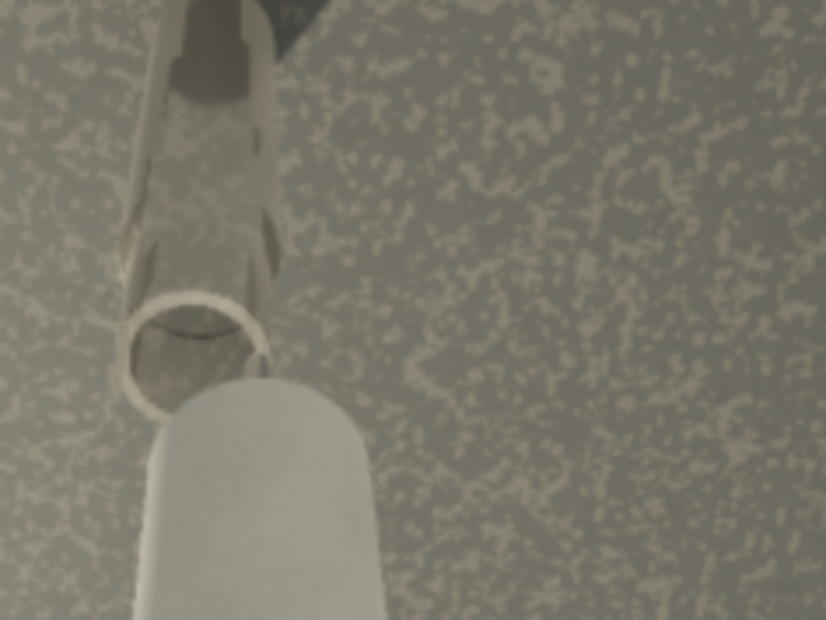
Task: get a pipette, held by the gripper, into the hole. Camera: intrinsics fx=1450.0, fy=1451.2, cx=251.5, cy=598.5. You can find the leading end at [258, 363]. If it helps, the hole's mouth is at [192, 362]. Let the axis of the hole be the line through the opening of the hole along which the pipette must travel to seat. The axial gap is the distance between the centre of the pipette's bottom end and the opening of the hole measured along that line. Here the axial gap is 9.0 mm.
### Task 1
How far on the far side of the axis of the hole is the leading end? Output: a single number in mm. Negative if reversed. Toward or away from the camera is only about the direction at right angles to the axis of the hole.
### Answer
-5.2

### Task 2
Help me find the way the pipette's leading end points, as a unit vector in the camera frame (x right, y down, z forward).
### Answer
[0.00, -0.62, 0.79]

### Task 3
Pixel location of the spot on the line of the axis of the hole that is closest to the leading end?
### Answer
[190, 404]

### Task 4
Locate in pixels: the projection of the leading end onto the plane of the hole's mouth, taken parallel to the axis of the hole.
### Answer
[258, 322]

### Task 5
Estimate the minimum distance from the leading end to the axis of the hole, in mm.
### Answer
8.7 mm
